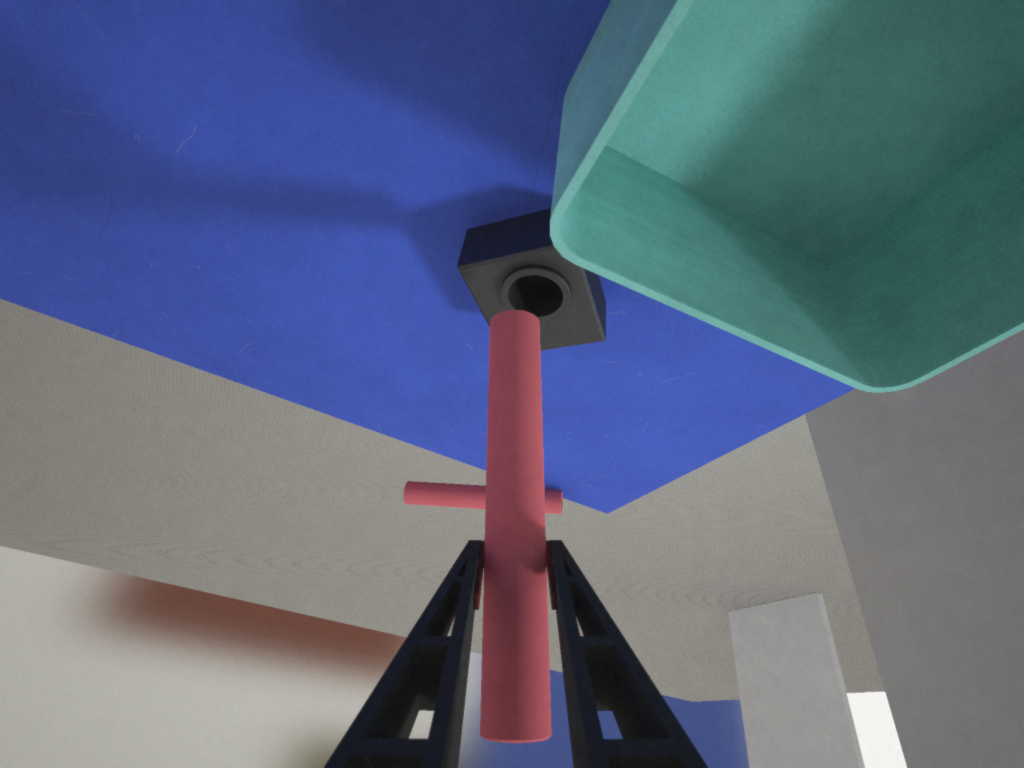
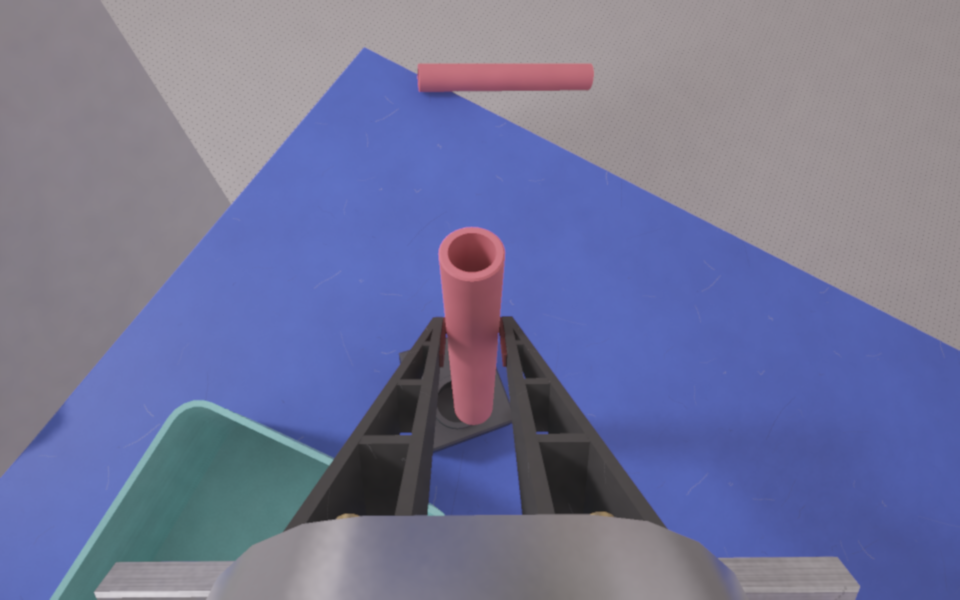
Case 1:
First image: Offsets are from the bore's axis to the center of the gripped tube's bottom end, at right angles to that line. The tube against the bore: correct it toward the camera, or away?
away

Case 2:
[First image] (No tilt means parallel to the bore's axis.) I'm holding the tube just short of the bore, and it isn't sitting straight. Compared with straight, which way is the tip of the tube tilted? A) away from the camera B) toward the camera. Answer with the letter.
B

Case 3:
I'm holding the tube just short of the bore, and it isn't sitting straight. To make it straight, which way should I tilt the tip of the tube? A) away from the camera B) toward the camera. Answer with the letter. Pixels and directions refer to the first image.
A

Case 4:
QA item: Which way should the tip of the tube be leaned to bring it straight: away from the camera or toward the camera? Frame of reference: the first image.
The tip should be leaned 10° away from the camera.

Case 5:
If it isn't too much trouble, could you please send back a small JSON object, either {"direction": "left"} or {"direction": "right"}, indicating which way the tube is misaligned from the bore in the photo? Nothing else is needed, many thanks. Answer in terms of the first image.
{"direction": "left"}

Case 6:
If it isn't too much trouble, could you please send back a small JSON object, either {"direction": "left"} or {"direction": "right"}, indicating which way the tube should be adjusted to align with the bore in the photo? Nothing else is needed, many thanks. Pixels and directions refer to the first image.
{"direction": "right"}

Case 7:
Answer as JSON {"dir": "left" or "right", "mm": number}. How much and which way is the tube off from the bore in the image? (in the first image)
{"dir": "left", "mm": 6}

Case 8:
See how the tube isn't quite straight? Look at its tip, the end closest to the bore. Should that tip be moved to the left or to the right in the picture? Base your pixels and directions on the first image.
Right
